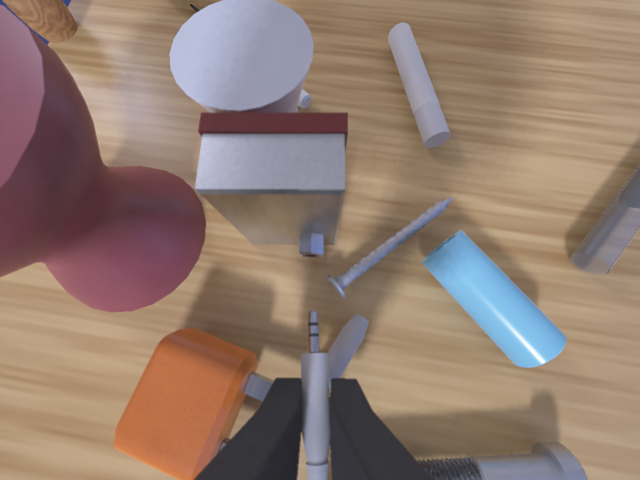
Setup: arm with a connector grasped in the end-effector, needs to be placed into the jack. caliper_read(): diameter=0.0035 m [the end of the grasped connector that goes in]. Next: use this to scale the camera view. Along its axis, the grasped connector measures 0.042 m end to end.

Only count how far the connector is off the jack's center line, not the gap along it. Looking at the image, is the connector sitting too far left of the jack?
No

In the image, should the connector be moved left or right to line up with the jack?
Left

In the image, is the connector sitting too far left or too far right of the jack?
Right

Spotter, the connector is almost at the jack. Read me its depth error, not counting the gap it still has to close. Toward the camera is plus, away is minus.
+3.0 mm

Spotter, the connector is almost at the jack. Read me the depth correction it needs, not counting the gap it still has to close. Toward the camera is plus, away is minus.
-3.0 mm

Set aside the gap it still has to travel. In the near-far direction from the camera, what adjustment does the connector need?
Move it farther from the camera.

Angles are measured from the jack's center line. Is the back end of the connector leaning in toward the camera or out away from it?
toward

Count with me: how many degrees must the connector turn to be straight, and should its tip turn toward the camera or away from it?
11.5 degrees, toward the camera.

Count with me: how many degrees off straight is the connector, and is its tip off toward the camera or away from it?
11.5 degrees, away from the camera.

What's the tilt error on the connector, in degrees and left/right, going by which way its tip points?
2.8° left
